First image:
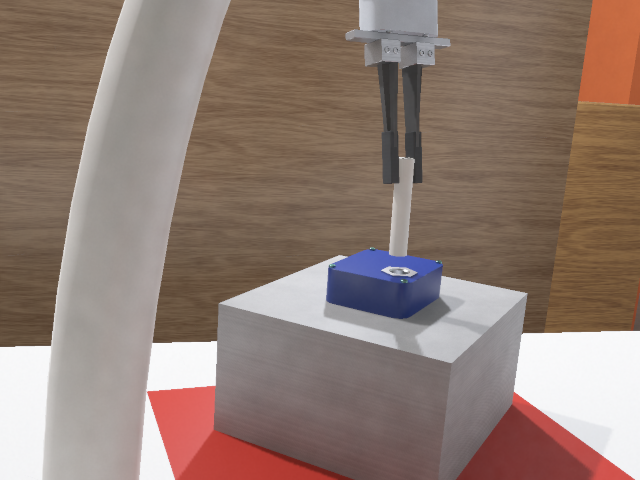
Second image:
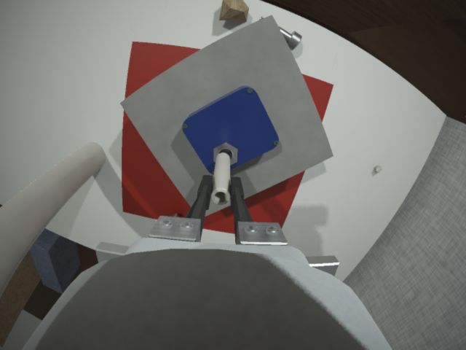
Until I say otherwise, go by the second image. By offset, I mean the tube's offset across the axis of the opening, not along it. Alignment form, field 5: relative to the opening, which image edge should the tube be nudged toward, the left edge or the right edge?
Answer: Right edge
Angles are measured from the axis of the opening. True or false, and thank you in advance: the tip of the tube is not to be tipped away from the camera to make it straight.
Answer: True
